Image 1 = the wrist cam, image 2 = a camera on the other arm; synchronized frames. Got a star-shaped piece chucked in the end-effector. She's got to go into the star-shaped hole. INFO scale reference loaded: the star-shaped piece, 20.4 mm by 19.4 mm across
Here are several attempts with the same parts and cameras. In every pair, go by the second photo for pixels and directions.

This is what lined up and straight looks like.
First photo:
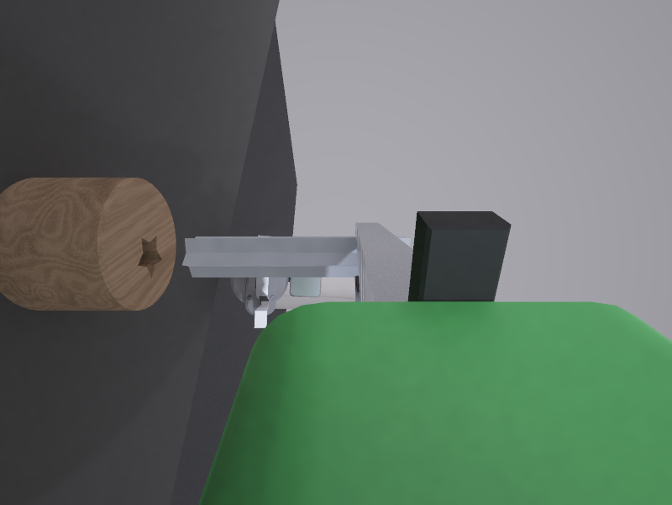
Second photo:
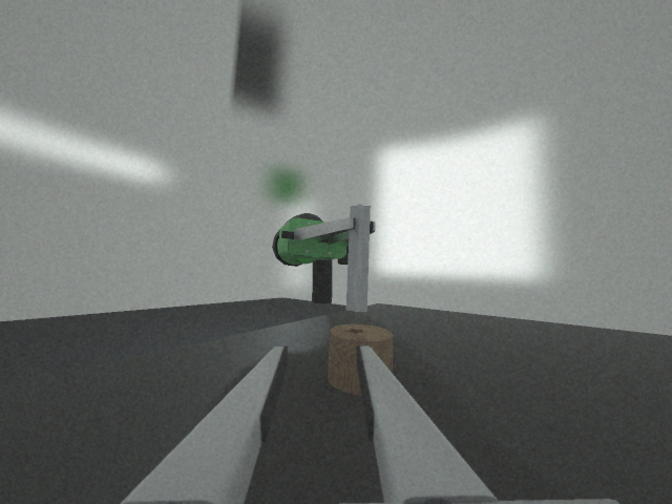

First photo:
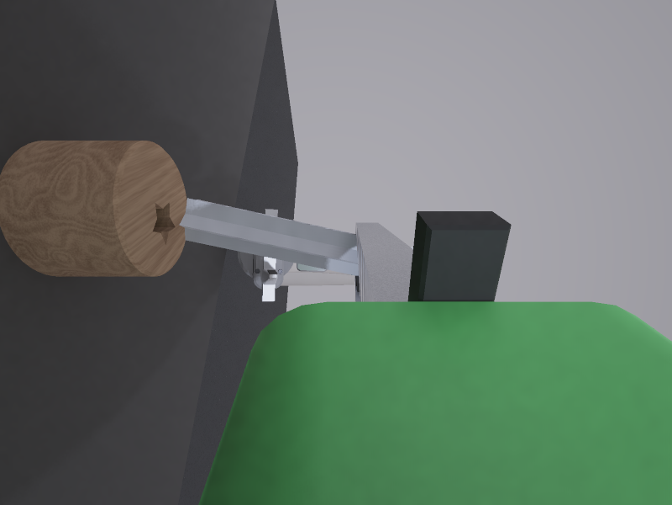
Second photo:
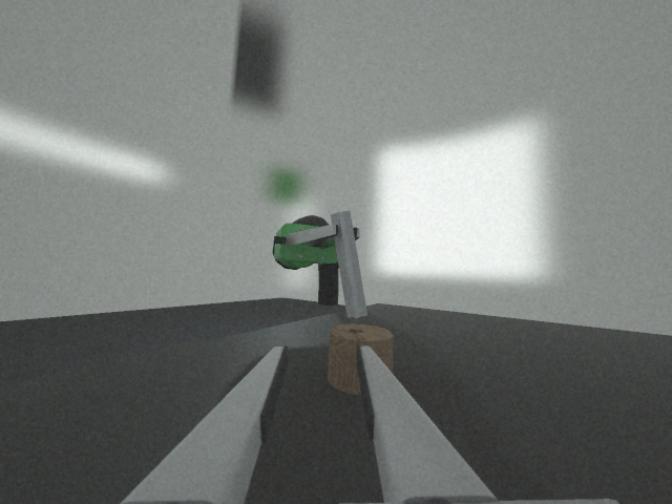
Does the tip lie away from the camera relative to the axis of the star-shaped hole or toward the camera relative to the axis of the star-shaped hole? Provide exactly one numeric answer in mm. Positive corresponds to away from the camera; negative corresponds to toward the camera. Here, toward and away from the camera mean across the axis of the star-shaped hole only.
5.2

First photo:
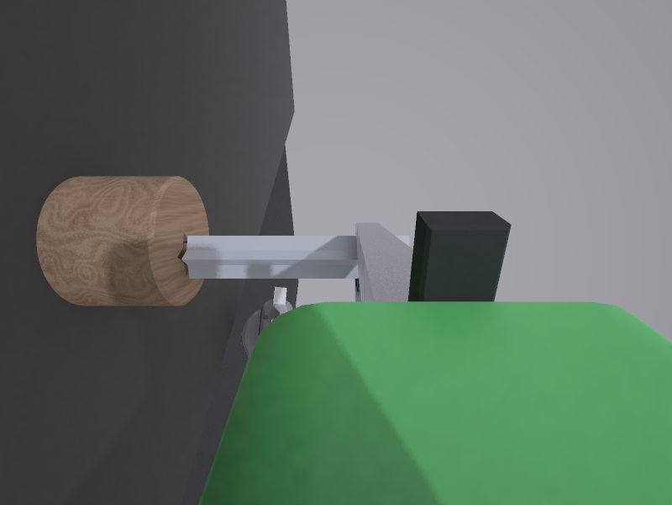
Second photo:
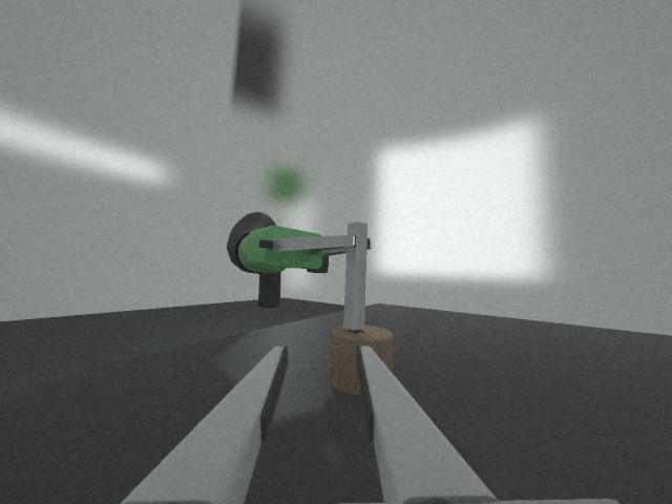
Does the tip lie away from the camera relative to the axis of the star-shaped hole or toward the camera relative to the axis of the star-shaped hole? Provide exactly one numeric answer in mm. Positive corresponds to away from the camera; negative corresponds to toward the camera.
1.5

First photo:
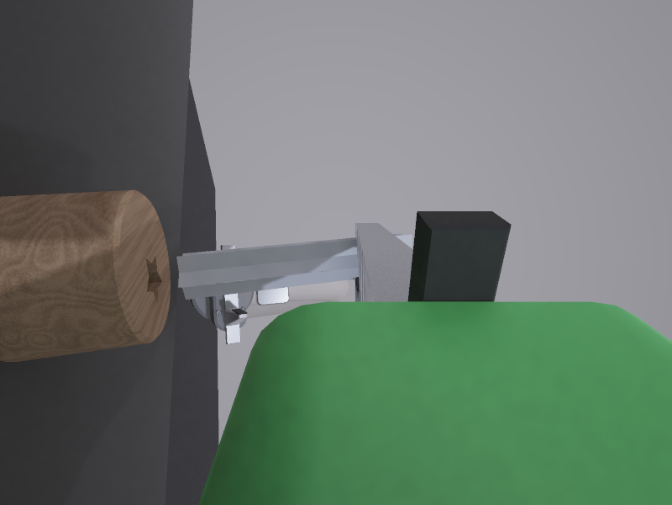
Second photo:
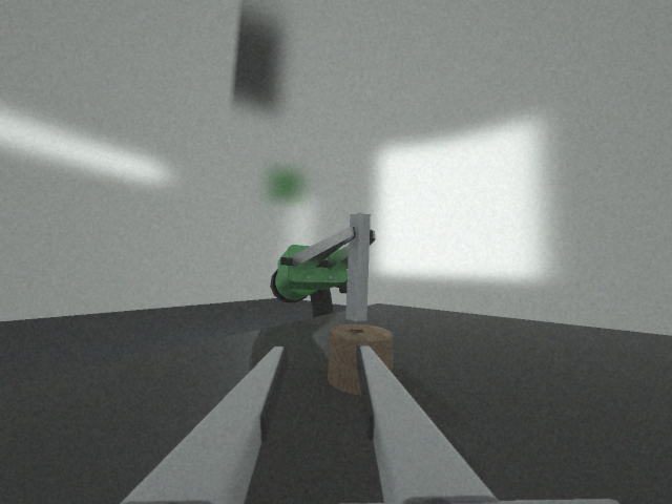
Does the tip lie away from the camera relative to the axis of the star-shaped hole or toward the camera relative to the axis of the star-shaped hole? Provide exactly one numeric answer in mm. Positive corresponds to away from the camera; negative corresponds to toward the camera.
0.0

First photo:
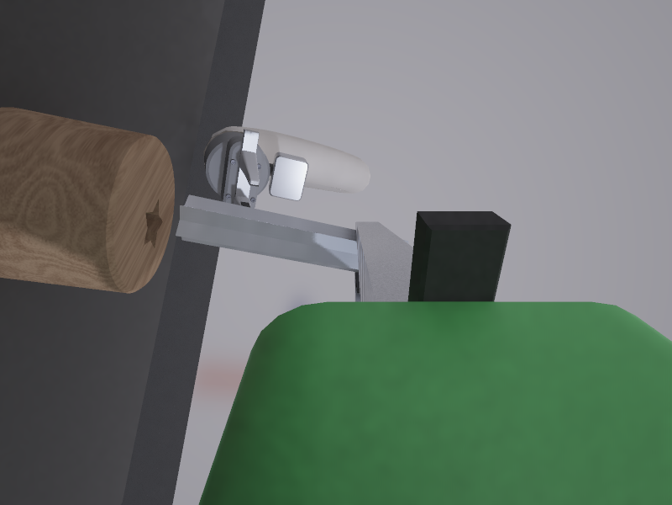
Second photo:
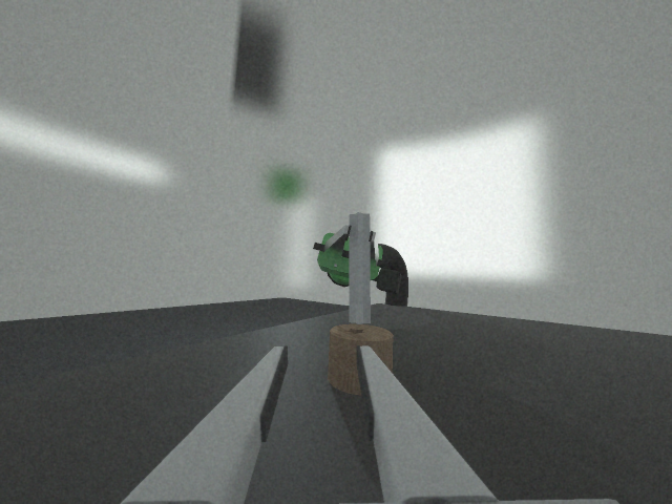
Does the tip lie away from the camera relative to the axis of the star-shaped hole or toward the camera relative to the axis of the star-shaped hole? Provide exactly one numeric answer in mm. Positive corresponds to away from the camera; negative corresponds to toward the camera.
-5.8
